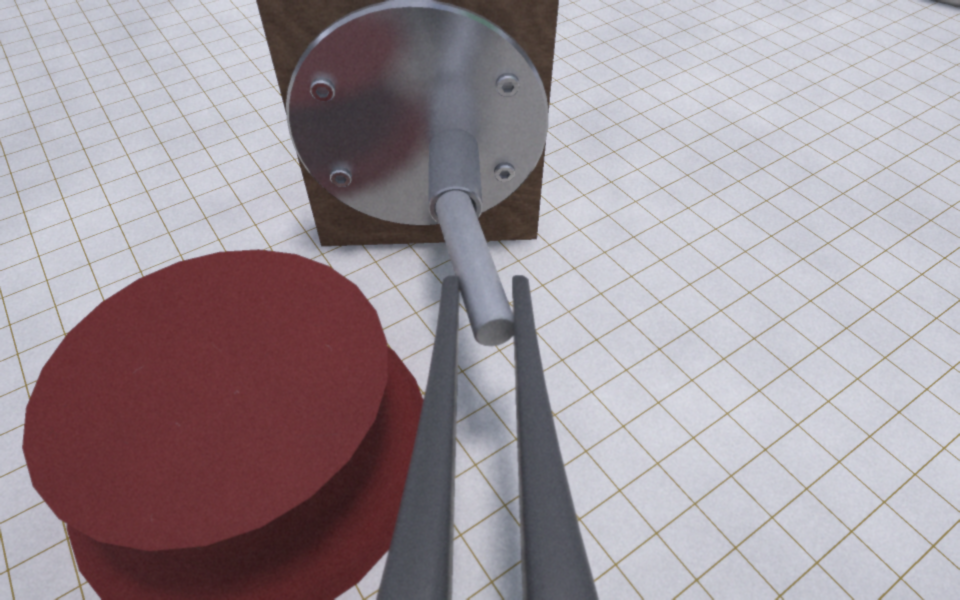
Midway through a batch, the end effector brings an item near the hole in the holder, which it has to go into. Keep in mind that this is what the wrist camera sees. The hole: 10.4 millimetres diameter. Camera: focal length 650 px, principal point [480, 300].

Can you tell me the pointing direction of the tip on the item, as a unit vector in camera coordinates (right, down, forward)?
[-0.23, -0.69, 0.69]

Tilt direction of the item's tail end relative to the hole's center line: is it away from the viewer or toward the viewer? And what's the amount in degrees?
Toward, 5°

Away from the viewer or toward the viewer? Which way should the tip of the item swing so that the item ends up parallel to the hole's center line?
Toward

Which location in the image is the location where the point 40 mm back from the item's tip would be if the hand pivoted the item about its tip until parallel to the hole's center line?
[456, 338]

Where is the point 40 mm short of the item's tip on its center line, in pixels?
[493, 323]

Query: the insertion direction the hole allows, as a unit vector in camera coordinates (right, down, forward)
[-0.05, -0.76, 0.64]

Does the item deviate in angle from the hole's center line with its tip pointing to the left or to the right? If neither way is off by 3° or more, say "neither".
Left

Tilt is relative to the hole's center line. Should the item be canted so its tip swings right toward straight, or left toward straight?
Right

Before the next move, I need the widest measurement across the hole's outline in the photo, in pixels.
42 px

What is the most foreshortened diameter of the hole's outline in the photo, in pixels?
32 px

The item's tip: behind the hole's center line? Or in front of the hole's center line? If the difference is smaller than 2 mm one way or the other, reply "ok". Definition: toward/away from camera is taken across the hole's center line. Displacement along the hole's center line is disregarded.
In front

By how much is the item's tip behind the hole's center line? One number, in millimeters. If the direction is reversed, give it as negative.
-3.0

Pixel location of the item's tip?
[453, 204]

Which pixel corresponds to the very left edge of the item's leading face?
[437, 206]

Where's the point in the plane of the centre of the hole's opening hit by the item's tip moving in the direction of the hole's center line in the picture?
[452, 199]

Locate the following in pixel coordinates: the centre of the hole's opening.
[455, 208]

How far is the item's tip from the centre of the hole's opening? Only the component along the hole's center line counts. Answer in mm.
1.9 mm
